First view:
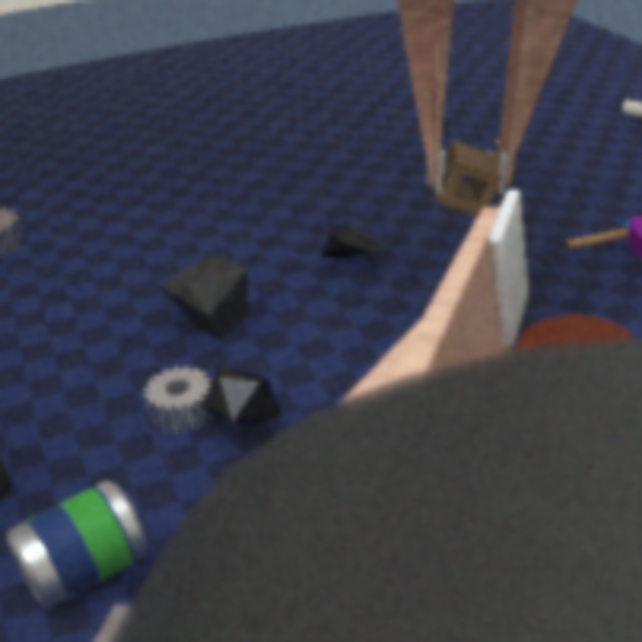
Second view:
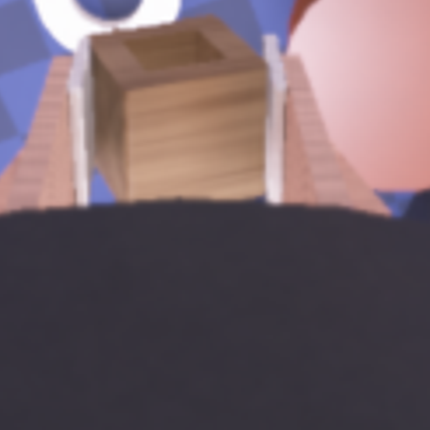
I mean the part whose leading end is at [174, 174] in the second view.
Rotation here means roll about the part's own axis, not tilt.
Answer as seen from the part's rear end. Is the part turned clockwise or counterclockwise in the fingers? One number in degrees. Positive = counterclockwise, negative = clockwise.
+20
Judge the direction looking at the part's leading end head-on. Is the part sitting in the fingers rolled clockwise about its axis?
Yes
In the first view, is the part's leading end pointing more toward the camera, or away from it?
Toward
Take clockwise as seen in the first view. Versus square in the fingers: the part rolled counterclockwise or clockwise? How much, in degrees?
Clockwise, 20 degrees
